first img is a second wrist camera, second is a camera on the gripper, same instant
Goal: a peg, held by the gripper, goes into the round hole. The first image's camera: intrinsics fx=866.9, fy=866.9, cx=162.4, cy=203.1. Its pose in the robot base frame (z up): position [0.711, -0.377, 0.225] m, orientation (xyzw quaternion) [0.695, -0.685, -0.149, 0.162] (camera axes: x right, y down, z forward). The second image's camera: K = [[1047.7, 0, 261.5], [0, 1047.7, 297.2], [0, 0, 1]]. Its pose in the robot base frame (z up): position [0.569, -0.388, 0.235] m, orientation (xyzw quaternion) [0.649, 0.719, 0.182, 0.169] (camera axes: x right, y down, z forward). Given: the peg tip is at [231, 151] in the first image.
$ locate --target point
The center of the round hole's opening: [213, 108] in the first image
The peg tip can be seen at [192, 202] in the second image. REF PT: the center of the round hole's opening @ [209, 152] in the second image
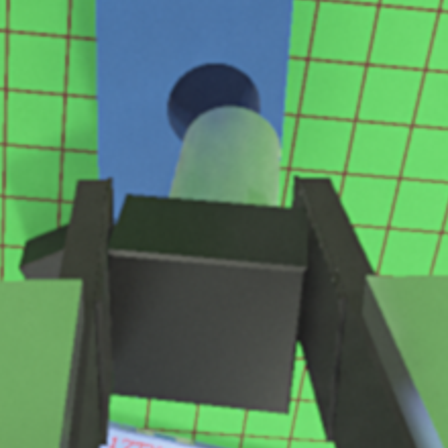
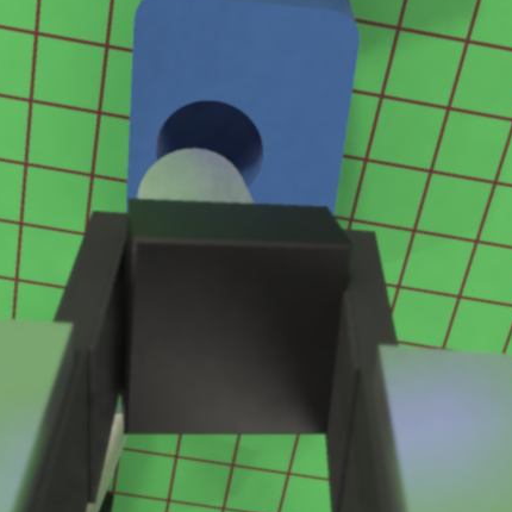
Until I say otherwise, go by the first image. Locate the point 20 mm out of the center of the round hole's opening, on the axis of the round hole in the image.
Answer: [220, 140]
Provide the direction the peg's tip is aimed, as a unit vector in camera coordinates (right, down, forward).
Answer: [0.14, -0.52, 0.84]
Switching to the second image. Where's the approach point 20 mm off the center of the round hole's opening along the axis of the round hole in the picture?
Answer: [204, 191]
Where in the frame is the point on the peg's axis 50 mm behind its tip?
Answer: [227, 316]
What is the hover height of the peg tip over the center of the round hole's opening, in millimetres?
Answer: 25.9 mm
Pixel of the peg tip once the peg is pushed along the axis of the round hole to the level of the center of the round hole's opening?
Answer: [200, 150]
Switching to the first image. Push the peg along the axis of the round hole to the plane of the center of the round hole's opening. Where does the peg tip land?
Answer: [221, 109]
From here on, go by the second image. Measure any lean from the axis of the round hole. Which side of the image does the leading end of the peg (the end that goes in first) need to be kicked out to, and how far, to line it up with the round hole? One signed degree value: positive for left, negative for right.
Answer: -8°
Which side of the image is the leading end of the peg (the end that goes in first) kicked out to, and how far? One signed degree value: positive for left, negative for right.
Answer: 8°
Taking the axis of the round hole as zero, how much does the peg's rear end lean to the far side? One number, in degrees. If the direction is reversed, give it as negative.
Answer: -7
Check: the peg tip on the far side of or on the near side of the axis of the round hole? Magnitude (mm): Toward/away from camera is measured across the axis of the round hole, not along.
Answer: 0.0 mm
